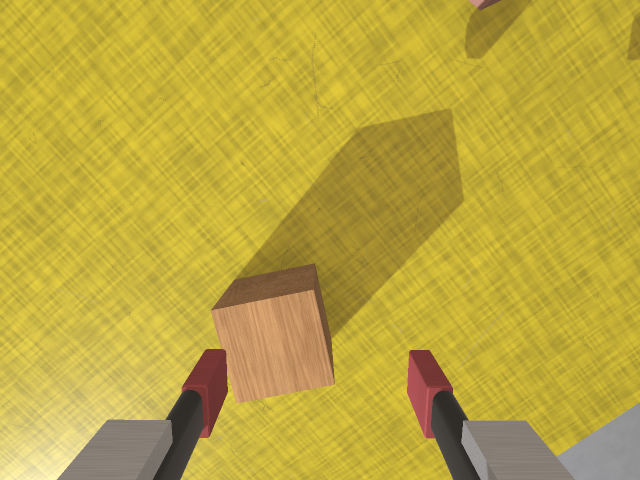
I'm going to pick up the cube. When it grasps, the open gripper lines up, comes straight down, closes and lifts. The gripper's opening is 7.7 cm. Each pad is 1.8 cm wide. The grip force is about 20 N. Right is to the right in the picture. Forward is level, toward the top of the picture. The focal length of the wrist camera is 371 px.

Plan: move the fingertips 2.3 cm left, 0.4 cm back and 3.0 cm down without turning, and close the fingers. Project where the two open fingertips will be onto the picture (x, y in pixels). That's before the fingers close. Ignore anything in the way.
[196, 346] and [348, 347]

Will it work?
No
